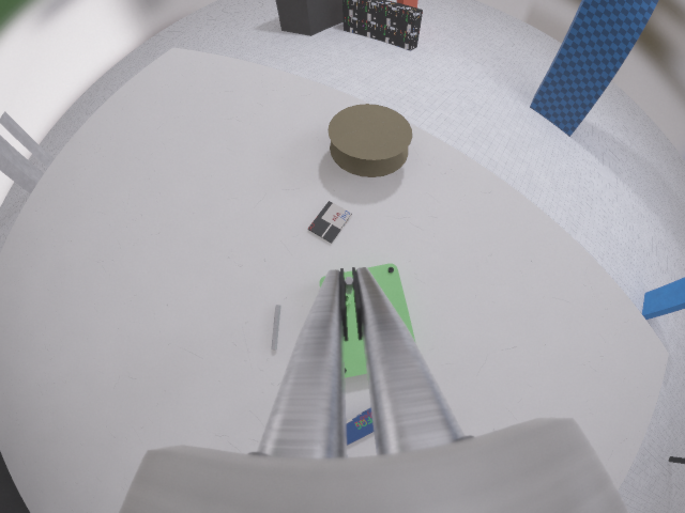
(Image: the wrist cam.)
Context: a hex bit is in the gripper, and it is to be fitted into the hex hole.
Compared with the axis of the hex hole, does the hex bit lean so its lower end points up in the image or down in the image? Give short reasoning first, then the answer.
Lower end at [348, 291]
30 mm back along its center line: [349, 282]
If it were straight, that would be at [348, 278]
The difference has a component of 4.2 px down in the image
At about 2.0 px/mm, that's 4.2 / 2.0 = 2.1 mm
Its upper end leans asin(2.1 / 30) = 4° that way, so its lower end points up in the image
So: Up
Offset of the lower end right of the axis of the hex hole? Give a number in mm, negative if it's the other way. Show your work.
Lower end at [348, 291], hex hole at [345, 298]
Gap along the axis ≈ 29.5 mm
Pushed straight in, it lands at [349, 300]
Its miss has a component of 4.1 px right
Scale that way ≈ 1.43 px/mm
Offset = 4.1 / 1.43 = 2.9 mm
So: 2.9
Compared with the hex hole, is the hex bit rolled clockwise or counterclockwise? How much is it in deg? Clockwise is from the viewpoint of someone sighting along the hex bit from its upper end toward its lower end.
Unclear from this view: somewhere between 15° clockwise and 25° counterclockwise. I'd look again from closer, or from another side.
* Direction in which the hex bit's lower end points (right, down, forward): [0.02, 0.27, 0.96]
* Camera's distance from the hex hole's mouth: 18.8 cm
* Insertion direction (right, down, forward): [0.03, 0.34, 0.94]
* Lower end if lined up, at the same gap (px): [344, 289]
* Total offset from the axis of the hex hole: 3.1 mm
